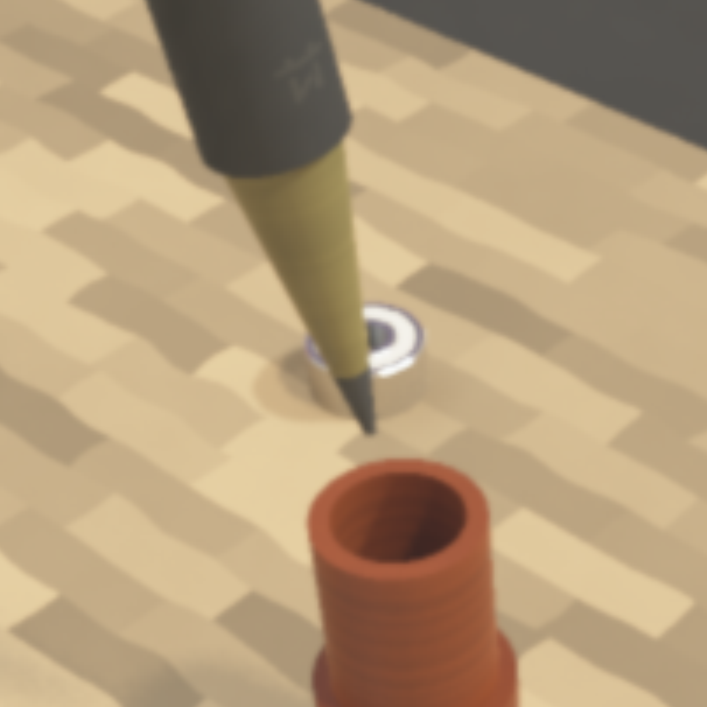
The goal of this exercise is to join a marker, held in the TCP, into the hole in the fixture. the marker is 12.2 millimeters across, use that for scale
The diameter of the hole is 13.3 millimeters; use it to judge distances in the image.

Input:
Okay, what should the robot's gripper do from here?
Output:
Tilt the marker's tail end 9° right and 2° toward the camera, pivoting on its leading end. Shift the marker 1.6 mm right and 5.6 mm away from the camera. Then push it straight in.
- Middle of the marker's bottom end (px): [370, 432]
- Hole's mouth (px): [398, 516]
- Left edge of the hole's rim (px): [328, 523]
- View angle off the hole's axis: 49°
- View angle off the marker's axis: 55°
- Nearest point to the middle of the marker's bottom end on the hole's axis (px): [384, 391]
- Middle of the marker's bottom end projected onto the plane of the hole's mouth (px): [385, 557]
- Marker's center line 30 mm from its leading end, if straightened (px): [333, 117]
